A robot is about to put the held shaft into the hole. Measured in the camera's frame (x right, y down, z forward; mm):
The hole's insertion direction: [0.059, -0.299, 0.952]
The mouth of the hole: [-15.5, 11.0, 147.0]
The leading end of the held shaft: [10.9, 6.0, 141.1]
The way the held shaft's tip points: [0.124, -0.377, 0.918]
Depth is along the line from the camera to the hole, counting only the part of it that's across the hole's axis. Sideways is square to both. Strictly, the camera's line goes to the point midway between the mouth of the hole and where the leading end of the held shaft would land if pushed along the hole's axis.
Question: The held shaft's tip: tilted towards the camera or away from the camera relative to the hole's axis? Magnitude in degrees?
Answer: 6° towards
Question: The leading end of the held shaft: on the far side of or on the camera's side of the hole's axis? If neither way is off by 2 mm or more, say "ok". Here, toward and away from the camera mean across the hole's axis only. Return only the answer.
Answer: camera's side
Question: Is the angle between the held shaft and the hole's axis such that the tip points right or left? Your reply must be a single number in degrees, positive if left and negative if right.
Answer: -3
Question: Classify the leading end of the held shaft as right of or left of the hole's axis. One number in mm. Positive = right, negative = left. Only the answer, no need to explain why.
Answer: 25
